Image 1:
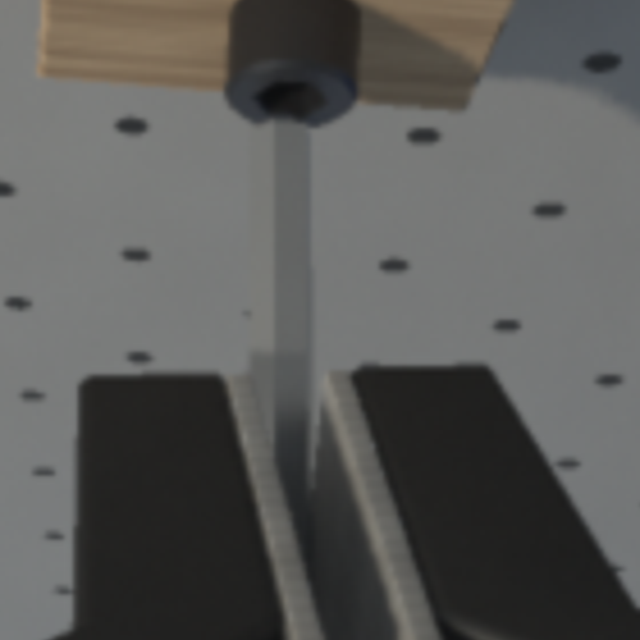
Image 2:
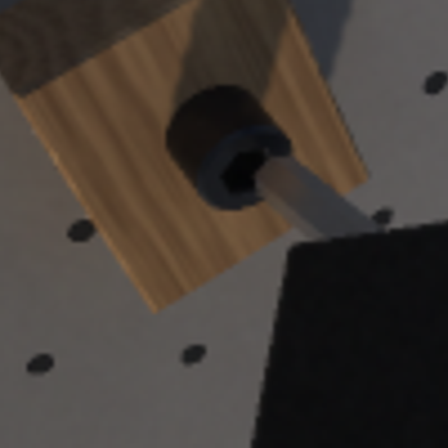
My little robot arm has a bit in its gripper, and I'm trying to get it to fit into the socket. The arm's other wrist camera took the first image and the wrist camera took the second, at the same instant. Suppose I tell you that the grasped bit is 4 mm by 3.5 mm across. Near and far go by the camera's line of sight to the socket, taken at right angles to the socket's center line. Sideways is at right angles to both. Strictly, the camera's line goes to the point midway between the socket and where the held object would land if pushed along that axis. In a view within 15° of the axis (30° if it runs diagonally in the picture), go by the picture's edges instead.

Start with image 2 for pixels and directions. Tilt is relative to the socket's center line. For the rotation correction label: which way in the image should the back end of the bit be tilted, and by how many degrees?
Left, 7.6°
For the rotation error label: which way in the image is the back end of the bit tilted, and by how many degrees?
Right, 7.6°
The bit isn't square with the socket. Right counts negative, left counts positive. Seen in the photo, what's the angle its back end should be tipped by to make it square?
7.6°
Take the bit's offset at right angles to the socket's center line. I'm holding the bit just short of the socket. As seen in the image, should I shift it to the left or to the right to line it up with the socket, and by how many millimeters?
To the left, 1 mm
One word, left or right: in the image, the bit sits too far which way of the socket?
right
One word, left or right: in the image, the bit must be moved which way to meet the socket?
left
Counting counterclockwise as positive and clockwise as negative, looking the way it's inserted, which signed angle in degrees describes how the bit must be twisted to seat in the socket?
12.3°
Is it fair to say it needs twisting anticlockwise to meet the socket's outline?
Yes
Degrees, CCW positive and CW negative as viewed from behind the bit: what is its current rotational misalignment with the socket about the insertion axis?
-12.3°
